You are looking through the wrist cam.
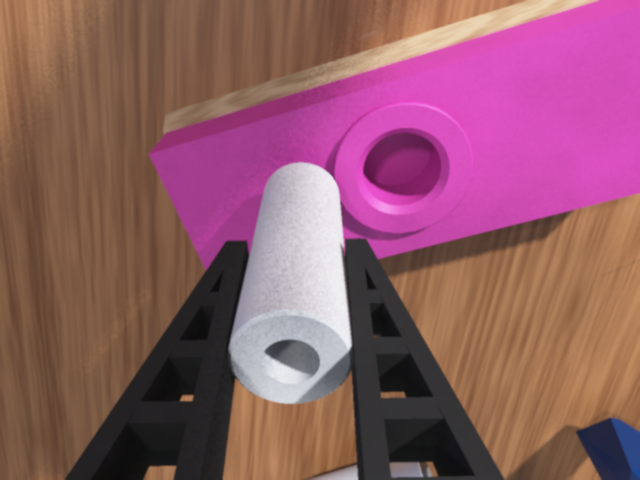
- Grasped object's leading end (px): (301, 198)
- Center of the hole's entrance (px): (402, 173)
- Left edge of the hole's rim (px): (363, 179)
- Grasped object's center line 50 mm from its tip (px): (294, 308)
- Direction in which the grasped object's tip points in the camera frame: [0.00, -0.50, 0.87]
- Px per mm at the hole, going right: 3.5
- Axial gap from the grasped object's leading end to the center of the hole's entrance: 6 mm
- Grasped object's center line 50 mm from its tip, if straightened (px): (294, 308)
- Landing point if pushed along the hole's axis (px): (302, 189)
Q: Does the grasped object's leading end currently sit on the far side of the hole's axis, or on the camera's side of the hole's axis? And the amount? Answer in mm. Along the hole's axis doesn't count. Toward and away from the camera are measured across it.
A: 0 mm
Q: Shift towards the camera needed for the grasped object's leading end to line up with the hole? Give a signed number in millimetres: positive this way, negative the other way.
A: 0
